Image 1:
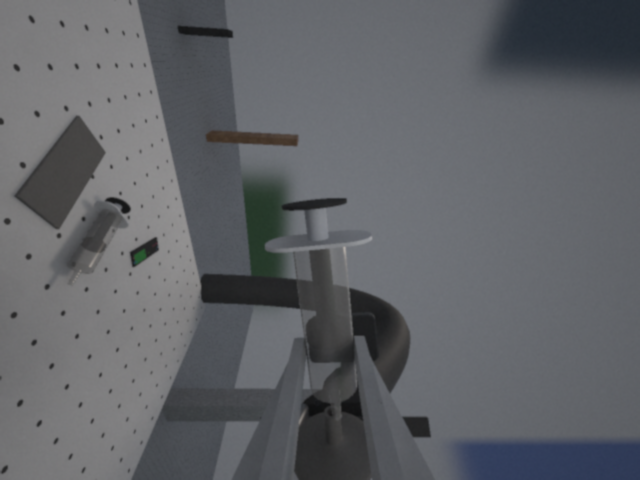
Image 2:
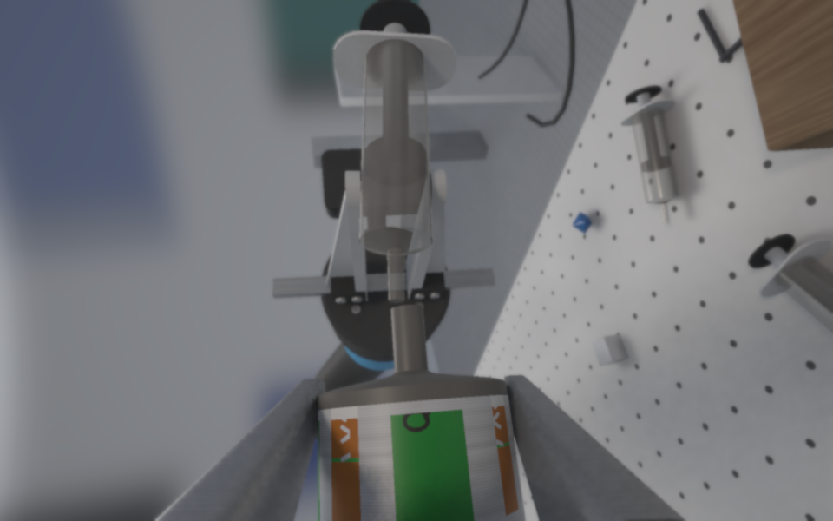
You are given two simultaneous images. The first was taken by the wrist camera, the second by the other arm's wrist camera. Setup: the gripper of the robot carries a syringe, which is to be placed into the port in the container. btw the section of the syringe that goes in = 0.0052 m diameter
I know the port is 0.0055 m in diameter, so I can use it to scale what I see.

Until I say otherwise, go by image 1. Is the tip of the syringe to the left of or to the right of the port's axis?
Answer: right
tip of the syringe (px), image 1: [337, 416]
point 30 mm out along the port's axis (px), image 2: [399, 205]
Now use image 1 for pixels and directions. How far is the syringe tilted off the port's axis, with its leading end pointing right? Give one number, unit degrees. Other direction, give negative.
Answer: 3
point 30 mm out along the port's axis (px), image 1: [330, 359]
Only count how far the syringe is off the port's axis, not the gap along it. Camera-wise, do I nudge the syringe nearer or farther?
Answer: farther
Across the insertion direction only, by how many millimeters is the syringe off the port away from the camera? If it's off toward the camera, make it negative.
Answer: -7.4 mm
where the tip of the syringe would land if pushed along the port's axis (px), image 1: [337, 424]
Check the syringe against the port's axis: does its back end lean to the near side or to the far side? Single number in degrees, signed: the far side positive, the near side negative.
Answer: -1
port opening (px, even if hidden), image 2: [407, 308]
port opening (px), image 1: [332, 411]
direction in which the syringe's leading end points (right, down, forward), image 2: [0.02, 0.93, -0.36]
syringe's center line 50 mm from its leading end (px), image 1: [326, 322]
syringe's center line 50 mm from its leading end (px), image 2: [395, 151]
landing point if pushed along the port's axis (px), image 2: [397, 315]
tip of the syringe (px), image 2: [396, 300]
